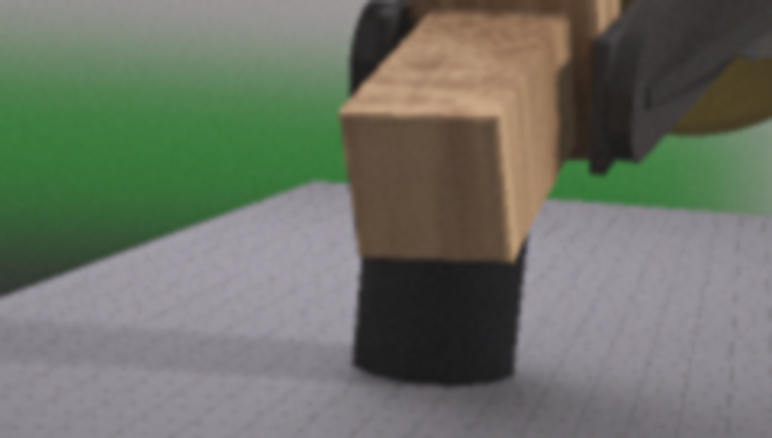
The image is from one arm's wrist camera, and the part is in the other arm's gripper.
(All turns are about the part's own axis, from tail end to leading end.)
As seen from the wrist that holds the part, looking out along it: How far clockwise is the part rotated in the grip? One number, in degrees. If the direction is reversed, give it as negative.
+4
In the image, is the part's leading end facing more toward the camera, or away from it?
Toward
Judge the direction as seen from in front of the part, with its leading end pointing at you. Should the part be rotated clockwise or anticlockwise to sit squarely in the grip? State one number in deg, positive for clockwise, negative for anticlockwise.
+4
